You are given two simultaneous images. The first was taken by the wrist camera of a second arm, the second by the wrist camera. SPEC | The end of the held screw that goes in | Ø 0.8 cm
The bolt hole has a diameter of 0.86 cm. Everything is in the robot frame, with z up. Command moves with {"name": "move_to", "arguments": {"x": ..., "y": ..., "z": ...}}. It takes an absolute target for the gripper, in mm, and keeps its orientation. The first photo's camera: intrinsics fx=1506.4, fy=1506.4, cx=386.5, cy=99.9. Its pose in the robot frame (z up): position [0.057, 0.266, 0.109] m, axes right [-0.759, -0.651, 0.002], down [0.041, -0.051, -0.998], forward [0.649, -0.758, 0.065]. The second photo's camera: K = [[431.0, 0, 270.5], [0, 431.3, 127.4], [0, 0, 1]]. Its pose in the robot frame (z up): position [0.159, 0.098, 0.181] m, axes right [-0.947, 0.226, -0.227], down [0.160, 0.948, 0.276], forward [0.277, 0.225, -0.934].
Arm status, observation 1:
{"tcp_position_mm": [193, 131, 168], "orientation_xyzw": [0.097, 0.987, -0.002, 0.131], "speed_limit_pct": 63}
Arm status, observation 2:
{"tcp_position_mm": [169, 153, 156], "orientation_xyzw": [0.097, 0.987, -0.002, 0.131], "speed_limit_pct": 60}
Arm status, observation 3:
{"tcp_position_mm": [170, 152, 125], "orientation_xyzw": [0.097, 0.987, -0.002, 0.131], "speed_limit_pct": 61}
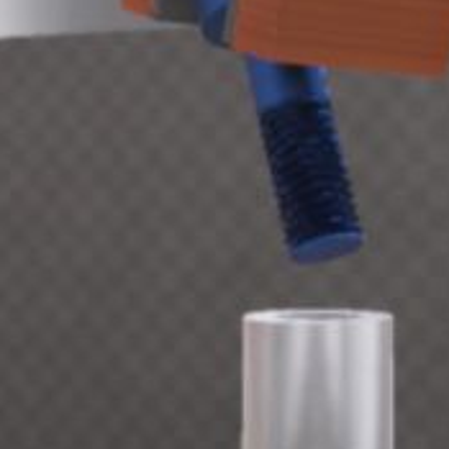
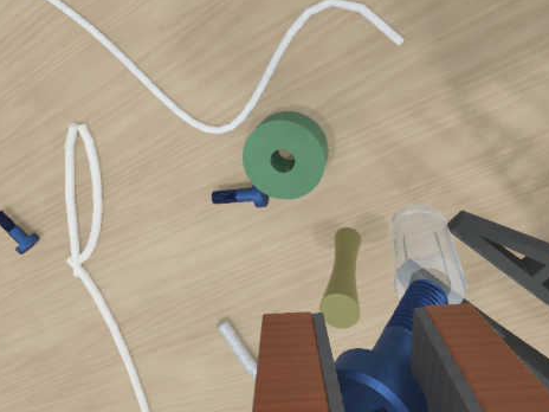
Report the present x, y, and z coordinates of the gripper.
[170, 152, 125]
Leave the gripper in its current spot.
{"name": "move_to", "arguments": {"x": 170, "y": 152, "z": 125}}
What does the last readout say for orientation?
[0.097, 0.987, -0.002, 0.131]
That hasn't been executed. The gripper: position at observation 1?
[193, 131, 168]
